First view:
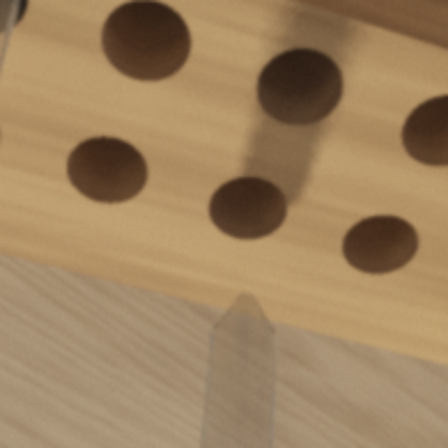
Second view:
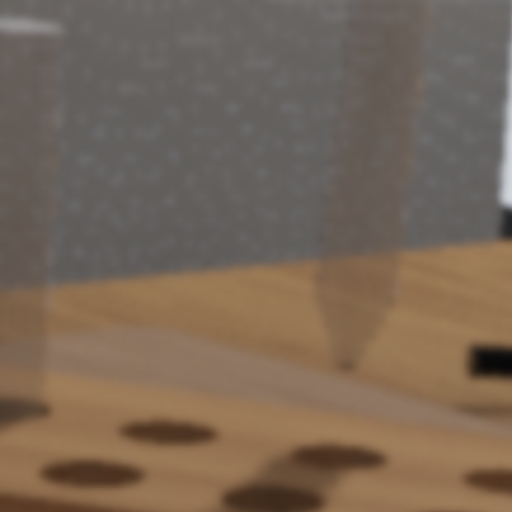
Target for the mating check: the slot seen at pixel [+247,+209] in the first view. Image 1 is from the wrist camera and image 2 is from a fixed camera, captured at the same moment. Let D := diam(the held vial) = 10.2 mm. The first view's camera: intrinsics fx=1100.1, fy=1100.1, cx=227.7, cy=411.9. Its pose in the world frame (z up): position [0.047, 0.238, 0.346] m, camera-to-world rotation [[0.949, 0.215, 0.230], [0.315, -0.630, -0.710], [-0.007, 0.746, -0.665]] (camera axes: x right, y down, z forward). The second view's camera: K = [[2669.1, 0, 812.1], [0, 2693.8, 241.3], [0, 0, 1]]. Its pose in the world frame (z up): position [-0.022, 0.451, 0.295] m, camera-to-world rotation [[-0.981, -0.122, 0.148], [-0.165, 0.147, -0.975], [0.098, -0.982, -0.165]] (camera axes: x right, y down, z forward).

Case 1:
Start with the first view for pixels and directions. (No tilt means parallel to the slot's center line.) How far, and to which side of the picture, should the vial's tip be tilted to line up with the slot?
2.9° to the left
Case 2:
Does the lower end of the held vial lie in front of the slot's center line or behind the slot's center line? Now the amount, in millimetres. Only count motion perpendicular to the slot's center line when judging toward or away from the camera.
10.5 mm behind
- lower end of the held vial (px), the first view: (246, 298)
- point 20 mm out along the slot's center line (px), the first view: (248, 295)
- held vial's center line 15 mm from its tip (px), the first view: (241, 366)
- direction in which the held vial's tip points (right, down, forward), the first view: [0.06, -0.75, 0.66]
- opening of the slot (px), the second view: (338, 456)
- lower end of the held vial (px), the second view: (346, 367)
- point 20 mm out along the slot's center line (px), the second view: (349, 300)
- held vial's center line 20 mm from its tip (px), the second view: (365, 214)
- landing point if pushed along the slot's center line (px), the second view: (341, 436)
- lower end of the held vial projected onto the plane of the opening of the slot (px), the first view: (246, 260)
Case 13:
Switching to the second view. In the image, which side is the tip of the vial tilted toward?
Left
